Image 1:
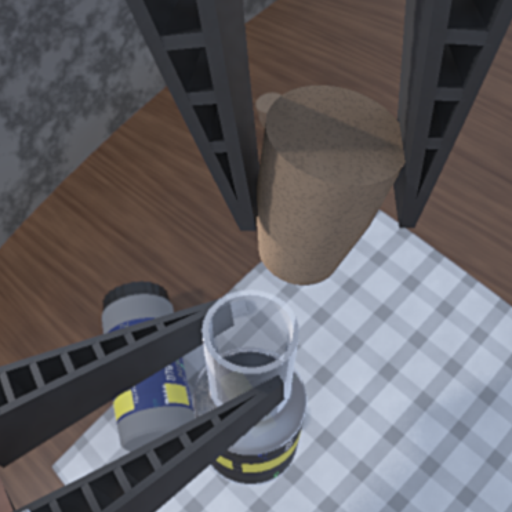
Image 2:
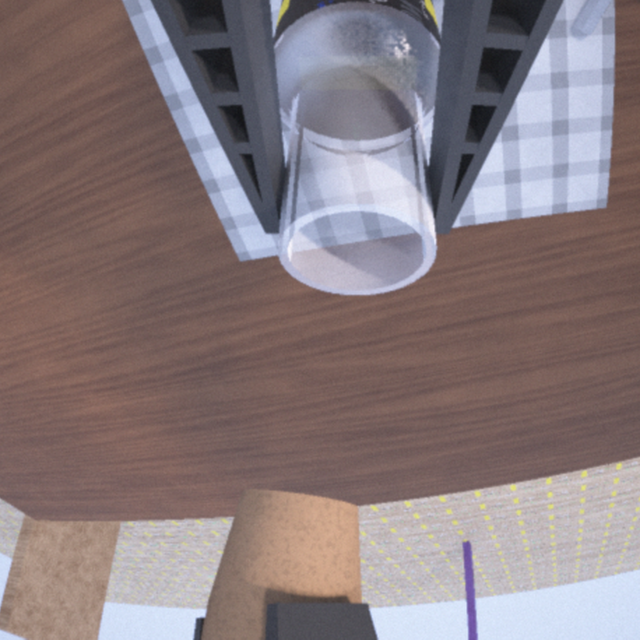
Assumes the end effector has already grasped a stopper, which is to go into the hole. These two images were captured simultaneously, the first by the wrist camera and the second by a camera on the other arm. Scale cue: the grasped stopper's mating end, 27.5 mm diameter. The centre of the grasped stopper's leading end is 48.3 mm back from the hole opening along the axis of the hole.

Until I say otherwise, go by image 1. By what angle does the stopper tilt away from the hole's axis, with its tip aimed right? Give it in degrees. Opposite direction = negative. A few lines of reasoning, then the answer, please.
Tip at (299, 250)
30 mm back along its center line: (325, 171)
If it were straight, that would be at (312, 163)
The difference has a component of 13.0 px right
At about 4.64 px/mm, that's 13.0 / 4.64 = 2.8 mm
Its tail end leans asin(2.8 / 30) = 5° that way, so its tip points left
Answer: -5
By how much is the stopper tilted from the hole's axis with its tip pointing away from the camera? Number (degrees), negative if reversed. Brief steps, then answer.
If it were straight, the stopper would be seen about 40° from end-on
It's seen about 37° from end-on
Its tail end leans 40 - 37 = 3° closer to the camera, so its tip points farther from the camera
Answer: 3
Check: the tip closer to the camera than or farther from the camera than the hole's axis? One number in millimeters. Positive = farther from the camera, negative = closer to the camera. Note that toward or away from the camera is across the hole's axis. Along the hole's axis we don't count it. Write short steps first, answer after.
Image 1: tip at (299, 250), hole at (250, 329)
Image 2: tip at (300, 500), hole at (357, 254)
Let g be the gap along the axis, d the offset away from image 1's camera, and s the offset to the right in image 1
s ≈ 12.4 mm
In image 1 it looks 20.7 mm out along the axis: 0.51 g + 0.86 d - 0.06 s = 20.7
In image 2 it looks 44.1 mm out along the axis: 0.82 g + 0.33 d + 0.47 s = 44.1
Solving: g = 48.1 mm, d = -3.6 mm
Answer: -3.6
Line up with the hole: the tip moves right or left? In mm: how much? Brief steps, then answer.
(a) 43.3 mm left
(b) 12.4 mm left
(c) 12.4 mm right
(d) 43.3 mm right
Tip at (299, 250), hole at (250, 329)
Gap along the axis ≈ 48.3 mm
Pushed straight in, it lands at (287, 343)
Its miss has a component of 37.2 px right
Scale that way ≈ 3.01 px/mm
Offset = 37.2 / 3.01 = 12.4 mm
Answer: b
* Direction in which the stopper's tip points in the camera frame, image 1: [-0.24, 0.49, 0.84]
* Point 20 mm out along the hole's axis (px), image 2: (357, 343)
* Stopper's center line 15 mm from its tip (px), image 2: (289, 581)
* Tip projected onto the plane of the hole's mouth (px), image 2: (309, 275)
